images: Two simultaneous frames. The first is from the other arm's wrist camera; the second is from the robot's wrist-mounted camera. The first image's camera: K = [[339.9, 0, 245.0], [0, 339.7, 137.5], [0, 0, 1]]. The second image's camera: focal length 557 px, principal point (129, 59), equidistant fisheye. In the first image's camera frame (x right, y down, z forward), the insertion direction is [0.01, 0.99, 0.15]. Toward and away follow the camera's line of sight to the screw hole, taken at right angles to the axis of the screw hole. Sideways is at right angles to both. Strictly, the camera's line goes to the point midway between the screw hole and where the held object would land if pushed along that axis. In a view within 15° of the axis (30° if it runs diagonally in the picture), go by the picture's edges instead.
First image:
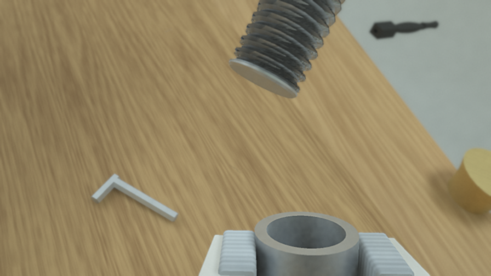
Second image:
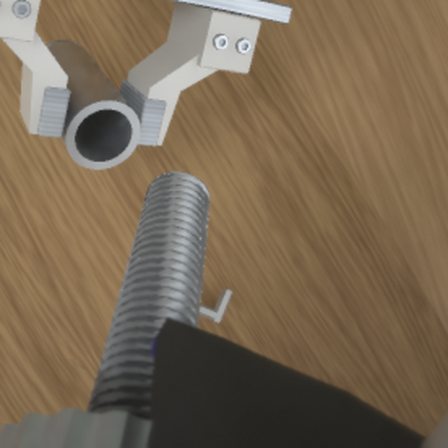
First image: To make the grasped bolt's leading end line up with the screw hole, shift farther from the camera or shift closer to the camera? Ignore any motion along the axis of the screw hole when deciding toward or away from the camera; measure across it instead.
Farther
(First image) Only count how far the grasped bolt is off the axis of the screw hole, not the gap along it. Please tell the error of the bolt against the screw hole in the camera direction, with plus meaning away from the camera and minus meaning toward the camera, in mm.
-1.5 mm
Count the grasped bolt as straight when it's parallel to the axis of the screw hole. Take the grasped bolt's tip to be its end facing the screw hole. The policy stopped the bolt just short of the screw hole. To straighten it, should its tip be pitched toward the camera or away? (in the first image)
Its tip should be pitched away from the camera.
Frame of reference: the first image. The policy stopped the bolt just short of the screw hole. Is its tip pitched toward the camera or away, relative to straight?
Its tip is pitched toward the camera.
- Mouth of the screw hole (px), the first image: (305, 230)
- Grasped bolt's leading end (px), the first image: (261, 82)
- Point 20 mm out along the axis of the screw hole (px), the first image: (306, 139)
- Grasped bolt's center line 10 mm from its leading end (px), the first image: (283, 38)
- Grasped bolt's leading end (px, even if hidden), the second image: (178, 196)
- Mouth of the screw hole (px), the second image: (103, 136)
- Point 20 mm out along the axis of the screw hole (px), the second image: (126, 172)
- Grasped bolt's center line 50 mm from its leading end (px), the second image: (149, 356)
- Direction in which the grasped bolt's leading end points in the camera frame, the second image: [0.17, -0.36, 0.92]
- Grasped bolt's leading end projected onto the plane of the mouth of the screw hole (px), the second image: (134, 137)
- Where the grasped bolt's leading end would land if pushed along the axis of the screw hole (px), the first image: (262, 231)
